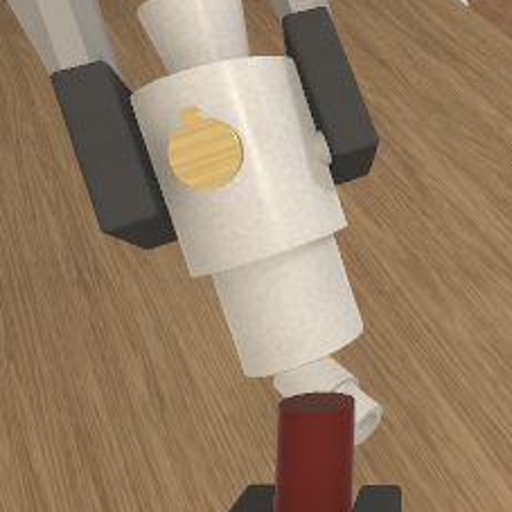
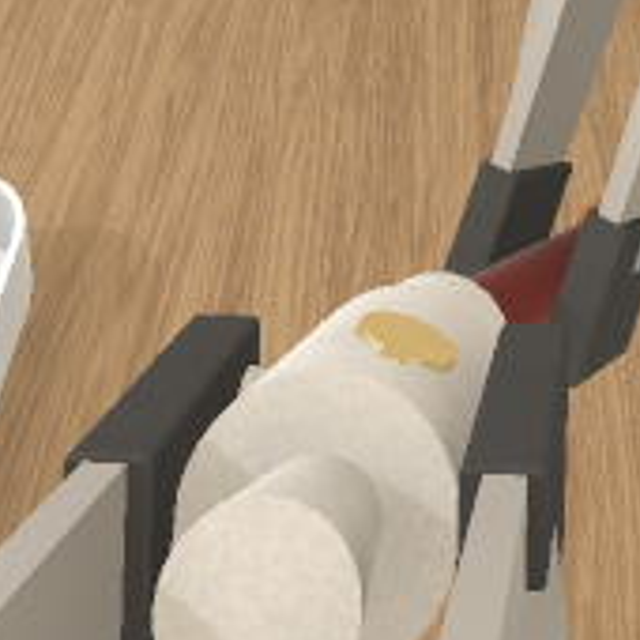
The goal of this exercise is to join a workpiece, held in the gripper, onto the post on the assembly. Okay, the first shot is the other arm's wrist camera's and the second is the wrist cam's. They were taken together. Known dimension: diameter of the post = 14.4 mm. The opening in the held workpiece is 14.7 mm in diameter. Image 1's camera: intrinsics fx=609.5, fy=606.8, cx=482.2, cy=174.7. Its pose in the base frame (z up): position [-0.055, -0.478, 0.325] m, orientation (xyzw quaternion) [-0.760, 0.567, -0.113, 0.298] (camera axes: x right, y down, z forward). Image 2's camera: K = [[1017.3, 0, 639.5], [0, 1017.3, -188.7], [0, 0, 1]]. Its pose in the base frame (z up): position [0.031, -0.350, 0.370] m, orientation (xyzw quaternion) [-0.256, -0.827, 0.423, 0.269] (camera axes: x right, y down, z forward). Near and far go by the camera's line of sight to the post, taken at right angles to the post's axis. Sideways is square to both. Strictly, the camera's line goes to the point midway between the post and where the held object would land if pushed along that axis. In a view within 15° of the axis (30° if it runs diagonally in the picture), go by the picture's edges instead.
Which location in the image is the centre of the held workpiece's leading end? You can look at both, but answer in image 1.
(306, 349)
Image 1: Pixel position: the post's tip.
(317, 402)
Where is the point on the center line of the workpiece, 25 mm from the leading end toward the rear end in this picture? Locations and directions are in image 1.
(265, 226)
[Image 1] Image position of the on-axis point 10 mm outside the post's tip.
(319, 349)
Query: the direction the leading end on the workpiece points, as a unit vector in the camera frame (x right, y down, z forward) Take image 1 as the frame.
[0.30, 0.95, 0.05]
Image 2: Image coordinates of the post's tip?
(457, 335)
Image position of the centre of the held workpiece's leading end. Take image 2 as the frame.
(436, 352)
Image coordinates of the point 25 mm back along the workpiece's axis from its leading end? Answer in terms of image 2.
(392, 415)
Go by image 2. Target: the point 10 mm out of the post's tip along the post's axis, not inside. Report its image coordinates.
(423, 354)
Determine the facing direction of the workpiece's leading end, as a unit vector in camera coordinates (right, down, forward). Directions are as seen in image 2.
[0.03, 0.20, 0.98]
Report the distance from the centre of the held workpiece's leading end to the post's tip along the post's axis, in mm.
10.3
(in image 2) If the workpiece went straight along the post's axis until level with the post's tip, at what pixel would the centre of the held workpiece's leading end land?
(470, 331)
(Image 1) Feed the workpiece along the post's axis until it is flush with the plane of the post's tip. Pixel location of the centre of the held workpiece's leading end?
(304, 404)
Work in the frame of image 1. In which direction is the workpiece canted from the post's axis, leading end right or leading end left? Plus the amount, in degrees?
19° right
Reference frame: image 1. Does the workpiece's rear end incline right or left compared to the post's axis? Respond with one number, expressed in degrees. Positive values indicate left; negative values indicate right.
19
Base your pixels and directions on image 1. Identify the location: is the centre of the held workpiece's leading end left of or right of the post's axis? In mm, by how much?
2.4 mm left
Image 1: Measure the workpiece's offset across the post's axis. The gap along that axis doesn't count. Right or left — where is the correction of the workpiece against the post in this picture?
Right
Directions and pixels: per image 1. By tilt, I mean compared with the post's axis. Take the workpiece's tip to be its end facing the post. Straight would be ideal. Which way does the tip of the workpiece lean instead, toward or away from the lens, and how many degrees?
Away from the lens, 3°
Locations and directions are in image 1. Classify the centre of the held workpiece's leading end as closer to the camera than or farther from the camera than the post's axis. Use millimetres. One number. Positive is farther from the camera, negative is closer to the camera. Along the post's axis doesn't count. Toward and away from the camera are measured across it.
-0.9
